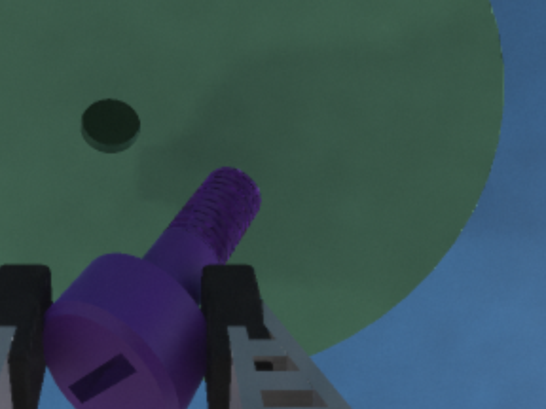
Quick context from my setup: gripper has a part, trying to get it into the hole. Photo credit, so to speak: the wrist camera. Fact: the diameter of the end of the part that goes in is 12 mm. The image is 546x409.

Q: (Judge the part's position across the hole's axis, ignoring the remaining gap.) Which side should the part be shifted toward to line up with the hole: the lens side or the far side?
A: the lens side
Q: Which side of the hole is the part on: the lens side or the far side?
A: the far side
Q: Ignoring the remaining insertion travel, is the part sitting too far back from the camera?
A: Yes.
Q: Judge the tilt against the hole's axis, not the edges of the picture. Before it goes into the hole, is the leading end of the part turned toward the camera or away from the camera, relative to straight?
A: toward
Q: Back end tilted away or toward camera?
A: away
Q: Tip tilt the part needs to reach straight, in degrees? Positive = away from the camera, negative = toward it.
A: +2°
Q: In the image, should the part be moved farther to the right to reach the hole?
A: No
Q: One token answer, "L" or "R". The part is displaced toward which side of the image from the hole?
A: R
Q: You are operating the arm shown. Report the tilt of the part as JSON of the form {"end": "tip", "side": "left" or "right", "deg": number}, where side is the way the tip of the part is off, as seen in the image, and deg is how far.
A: {"end": "tip", "side": "right", "deg": 30}
